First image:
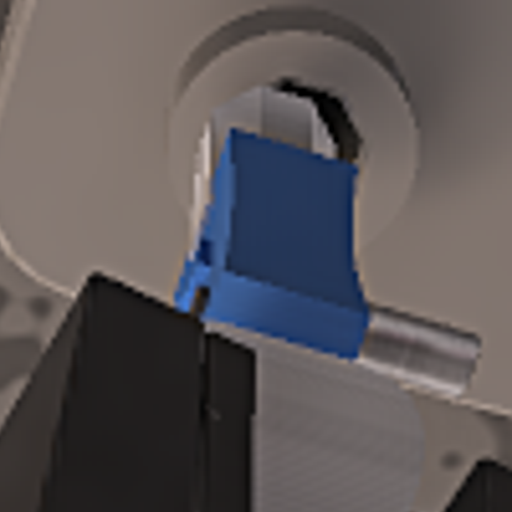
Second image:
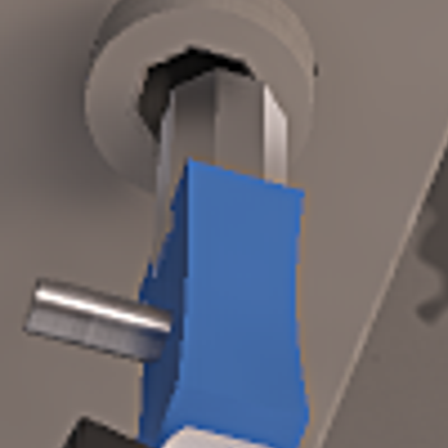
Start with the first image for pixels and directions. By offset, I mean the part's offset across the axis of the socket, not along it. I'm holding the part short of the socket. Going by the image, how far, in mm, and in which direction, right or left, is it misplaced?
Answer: 1.5 mm, left

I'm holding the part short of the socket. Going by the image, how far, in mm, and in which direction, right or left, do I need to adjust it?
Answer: 1.5 mm, right

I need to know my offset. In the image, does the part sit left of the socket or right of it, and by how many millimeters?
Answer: Left of it, 1.5 mm

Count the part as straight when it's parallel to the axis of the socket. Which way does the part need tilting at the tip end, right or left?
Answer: Left

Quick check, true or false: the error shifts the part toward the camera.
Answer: True
